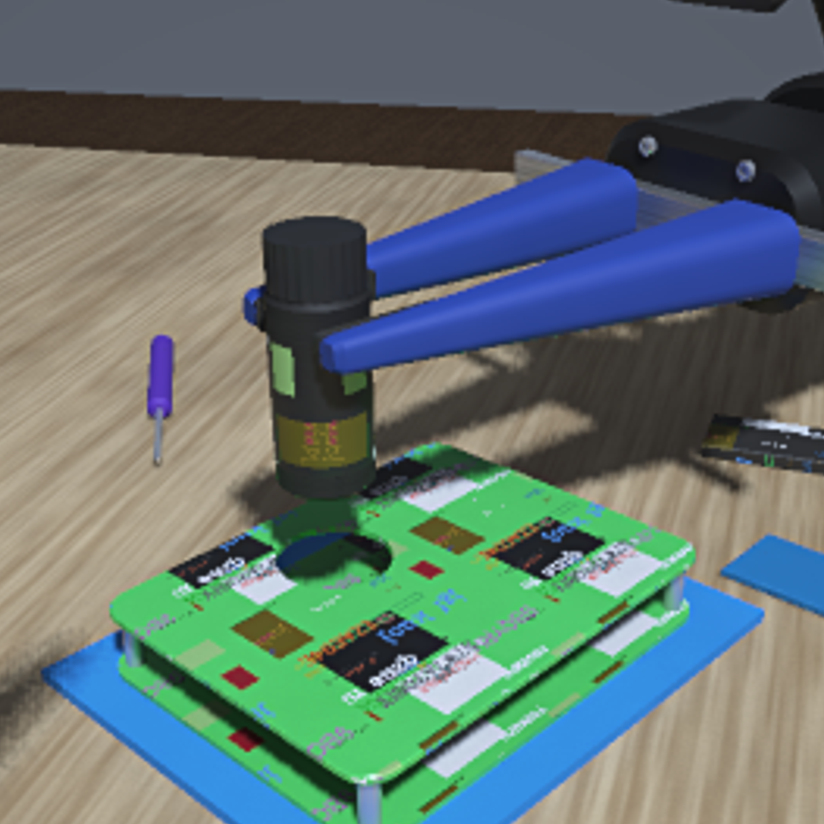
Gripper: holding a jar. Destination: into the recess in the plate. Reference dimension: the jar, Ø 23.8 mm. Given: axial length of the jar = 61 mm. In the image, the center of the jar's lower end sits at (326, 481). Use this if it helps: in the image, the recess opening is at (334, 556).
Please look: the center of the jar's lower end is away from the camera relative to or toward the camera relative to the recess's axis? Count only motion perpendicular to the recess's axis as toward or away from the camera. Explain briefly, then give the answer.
Leading end at (326, 481), recess at (334, 556)
Gap along the axis ≈ 24.2 mm
Pushed straight in, it lands at (330, 567)
Its miss has a component of 10.6 px toward the camera
Scale that way ≈ 2.12 px/mm
Offset = 10.6 / 2.12 = 5.0 mm
So: Toward
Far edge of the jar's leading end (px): (325, 462)
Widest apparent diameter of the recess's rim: 118 px
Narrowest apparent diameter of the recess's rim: 62 px
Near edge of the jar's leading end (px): (327, 501)
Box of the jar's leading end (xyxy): [285, 462, 367, 501]
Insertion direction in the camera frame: [0.03, 0.88, 0.48]
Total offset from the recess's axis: 5.1 mm
